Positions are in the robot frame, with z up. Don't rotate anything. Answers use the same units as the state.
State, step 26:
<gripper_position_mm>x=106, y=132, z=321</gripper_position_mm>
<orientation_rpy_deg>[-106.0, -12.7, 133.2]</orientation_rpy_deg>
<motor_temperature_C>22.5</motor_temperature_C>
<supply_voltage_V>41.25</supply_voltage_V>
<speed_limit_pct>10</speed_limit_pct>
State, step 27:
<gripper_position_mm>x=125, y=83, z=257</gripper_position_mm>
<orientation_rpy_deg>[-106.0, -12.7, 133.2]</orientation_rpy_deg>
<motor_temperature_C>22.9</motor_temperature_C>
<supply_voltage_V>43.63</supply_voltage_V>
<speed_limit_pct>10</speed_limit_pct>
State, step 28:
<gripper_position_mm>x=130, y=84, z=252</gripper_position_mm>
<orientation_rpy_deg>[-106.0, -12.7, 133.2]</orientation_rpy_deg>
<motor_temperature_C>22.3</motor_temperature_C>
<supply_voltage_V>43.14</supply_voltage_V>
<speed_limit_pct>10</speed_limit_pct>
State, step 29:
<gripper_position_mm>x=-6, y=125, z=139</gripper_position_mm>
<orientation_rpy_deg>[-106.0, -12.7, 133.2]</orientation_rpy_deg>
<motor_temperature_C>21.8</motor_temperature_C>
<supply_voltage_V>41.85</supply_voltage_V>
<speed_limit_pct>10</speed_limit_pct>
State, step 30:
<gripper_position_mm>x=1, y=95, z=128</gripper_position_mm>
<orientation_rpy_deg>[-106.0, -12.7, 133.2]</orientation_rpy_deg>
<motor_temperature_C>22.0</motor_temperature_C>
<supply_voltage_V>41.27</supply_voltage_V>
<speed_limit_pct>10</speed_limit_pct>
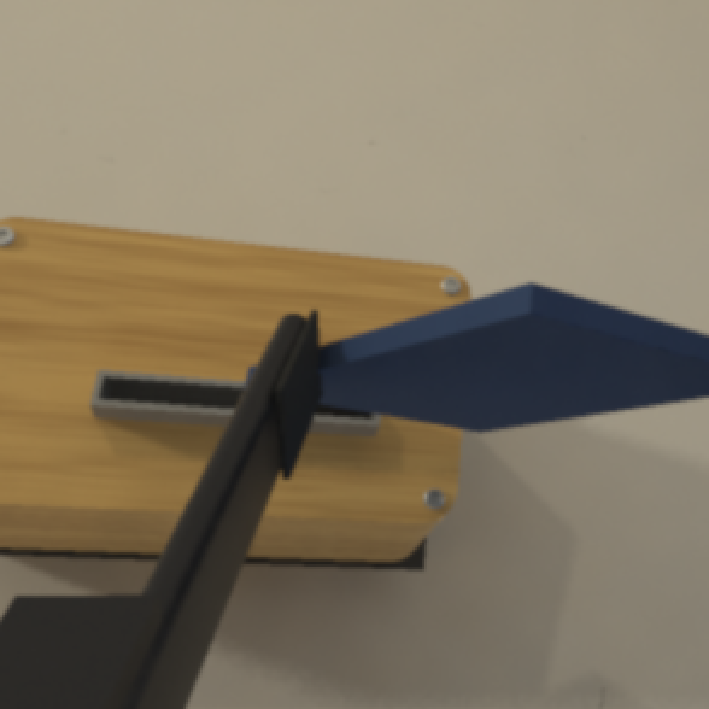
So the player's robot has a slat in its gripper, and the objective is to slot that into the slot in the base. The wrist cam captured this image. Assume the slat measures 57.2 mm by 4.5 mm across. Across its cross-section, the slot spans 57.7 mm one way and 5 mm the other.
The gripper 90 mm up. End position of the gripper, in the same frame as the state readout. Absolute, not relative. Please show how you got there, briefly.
Now at x=1, y=95, z=128
Move by x=0, y=0, z=90
x: 1 + 0 = 1
y: 95 + 0 = 95
z: 128 + 90 = 218
Answer: x=1, y=95, z=218
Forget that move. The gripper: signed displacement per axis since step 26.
x=-105, y=-37, z=-193
